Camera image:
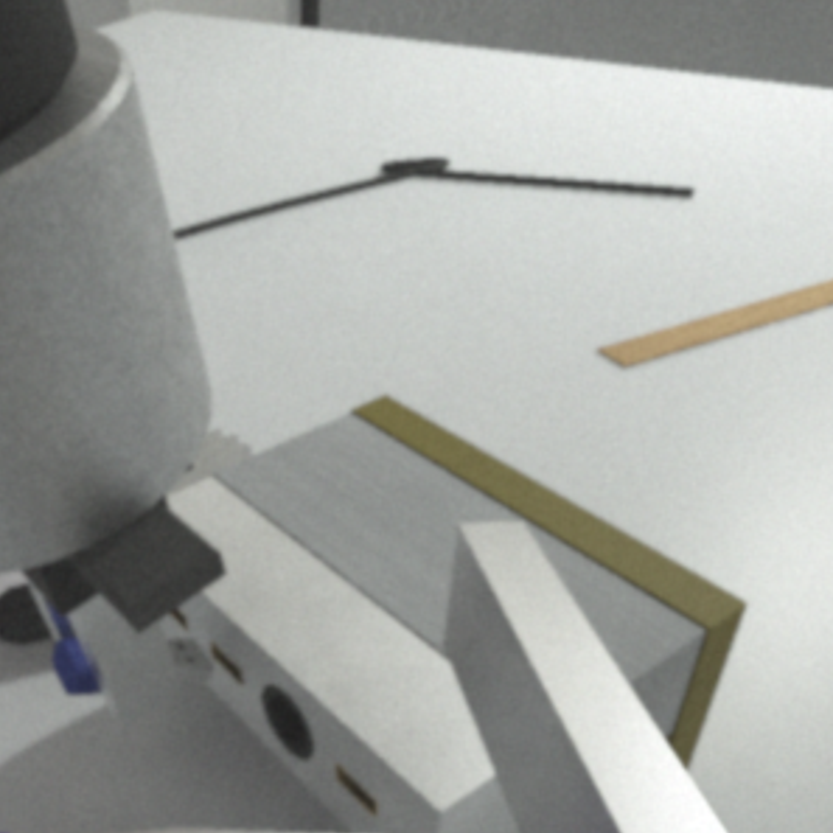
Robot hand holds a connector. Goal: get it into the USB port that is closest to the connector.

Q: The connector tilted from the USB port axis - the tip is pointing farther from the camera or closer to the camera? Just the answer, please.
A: farther

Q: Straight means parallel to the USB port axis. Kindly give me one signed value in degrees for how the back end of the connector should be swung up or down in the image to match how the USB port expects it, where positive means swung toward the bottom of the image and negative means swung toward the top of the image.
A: +21°

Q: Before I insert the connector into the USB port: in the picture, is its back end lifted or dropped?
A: Lifted

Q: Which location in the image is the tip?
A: (202, 659)

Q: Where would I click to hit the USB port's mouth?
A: (226, 663)

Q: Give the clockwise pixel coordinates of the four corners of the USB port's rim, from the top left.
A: (211, 641), (241, 670), (242, 685), (212, 656)

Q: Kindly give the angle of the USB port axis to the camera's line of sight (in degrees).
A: 67°

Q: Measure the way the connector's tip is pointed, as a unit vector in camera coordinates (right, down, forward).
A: [0.87, 0.03, 0.49]

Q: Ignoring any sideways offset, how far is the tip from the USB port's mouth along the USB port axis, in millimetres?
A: 4.6 mm

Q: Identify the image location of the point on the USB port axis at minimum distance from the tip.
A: (211, 671)

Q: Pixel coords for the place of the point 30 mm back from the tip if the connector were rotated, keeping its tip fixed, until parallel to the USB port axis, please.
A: (96, 715)

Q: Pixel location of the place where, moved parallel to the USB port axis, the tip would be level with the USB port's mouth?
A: (217, 651)

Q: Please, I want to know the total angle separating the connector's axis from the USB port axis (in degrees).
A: 24°
